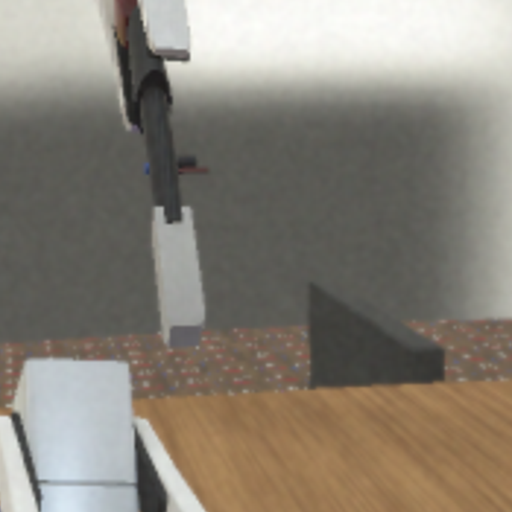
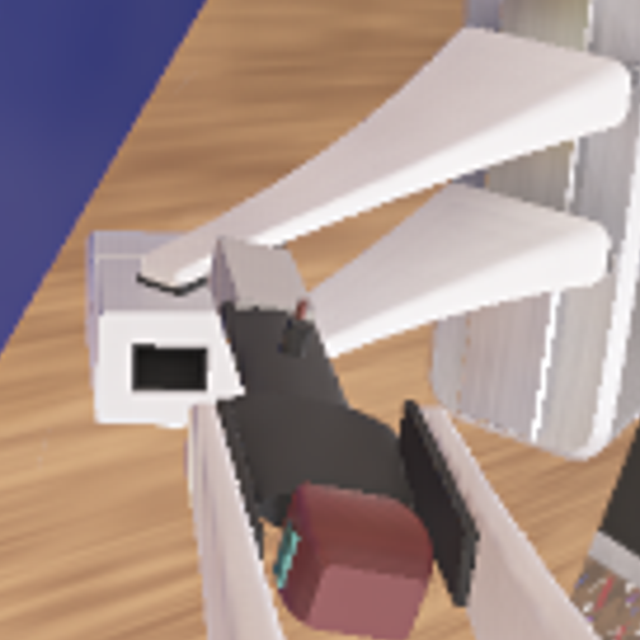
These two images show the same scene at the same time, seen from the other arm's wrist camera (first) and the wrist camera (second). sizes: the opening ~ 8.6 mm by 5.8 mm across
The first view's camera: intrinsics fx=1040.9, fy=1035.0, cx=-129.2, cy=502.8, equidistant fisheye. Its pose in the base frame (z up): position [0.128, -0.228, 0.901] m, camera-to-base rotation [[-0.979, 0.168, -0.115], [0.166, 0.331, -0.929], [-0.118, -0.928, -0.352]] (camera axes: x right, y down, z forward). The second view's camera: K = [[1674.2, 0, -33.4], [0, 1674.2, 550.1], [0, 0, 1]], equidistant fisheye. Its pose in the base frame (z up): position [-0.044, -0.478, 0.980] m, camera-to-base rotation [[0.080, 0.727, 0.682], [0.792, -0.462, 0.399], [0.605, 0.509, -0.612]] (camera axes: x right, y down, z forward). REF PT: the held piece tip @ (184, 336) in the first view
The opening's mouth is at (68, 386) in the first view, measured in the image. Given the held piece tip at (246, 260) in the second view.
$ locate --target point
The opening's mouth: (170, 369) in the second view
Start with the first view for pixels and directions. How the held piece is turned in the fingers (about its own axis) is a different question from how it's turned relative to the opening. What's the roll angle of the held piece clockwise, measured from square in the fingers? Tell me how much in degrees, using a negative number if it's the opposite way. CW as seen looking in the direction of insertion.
+10

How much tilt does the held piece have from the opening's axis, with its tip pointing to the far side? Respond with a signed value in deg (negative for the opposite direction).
0

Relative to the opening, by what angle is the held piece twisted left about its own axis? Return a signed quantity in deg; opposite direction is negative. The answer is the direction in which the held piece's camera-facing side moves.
+10

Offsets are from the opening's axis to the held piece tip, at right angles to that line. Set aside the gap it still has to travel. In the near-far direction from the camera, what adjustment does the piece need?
Move it farther from the camera.

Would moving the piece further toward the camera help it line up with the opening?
No
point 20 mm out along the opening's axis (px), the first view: (60, 269)
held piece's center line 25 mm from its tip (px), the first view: (166, 194)
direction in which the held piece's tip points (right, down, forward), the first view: [-0.02, 0.95, -0.30]
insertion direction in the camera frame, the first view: [-0.02, 0.95, -0.30]
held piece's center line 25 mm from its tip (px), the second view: (278, 348)
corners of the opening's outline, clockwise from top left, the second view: (135, 347), (206, 348), (203, 391), (133, 390)
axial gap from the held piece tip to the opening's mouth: 5.0 mm
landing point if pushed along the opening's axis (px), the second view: (240, 245)
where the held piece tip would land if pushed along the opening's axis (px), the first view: (188, 367)

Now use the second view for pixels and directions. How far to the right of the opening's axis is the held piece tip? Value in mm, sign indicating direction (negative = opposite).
+12.2

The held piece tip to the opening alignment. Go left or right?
left

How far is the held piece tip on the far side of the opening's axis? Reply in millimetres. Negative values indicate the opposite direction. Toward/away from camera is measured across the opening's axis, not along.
-13.2

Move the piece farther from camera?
Yes
